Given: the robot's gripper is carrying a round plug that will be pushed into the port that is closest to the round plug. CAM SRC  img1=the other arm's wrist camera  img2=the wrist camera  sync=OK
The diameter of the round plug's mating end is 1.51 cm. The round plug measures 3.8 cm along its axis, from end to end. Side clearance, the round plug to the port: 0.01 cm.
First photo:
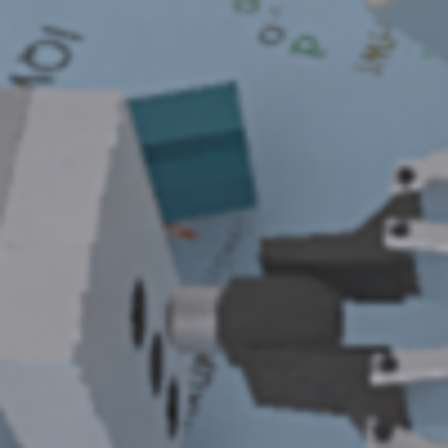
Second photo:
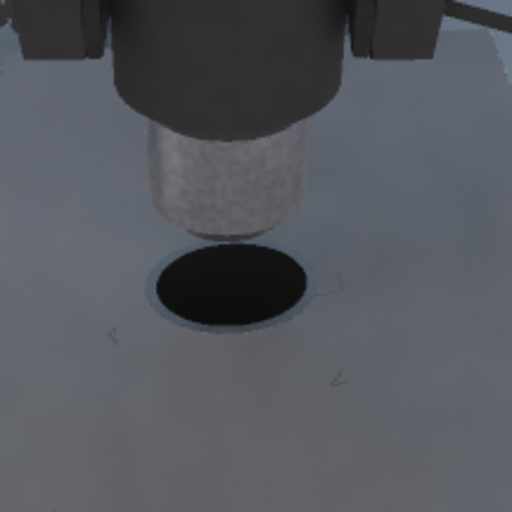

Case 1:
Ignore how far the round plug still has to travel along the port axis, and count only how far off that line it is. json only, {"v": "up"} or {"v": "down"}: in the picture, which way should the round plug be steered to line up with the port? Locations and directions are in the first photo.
{"v": "up"}
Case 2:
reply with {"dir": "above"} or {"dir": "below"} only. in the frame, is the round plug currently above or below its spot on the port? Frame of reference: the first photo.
{"dir": "below"}
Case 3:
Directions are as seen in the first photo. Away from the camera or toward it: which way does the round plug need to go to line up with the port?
toward
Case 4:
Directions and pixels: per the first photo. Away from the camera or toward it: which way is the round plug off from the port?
away
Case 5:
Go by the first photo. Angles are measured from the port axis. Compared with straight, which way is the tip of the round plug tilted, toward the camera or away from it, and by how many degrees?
Away from the camera, 4°
